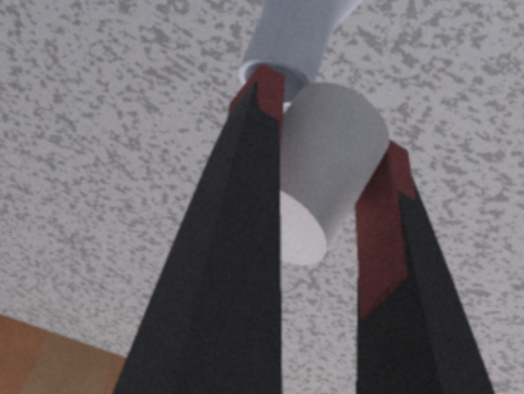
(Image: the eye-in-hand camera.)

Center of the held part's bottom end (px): [342, 121]
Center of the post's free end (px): [274, 83]
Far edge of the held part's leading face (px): [329, 150]
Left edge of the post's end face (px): [238, 70]
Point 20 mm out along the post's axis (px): [245, 161]
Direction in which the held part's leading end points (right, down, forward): [0.45, -0.57, 0.68]
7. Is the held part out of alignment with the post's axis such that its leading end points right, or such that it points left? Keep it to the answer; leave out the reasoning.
Right
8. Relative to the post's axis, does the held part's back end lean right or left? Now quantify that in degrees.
Left, 14 deg
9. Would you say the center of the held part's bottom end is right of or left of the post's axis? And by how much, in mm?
Right, 16 mm
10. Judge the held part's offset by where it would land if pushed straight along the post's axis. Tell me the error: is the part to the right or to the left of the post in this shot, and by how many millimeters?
To the right, 16 millimeters
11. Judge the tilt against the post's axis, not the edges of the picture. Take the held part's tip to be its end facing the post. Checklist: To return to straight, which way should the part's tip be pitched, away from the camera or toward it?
The tip should be pitched 5° toward the camera.
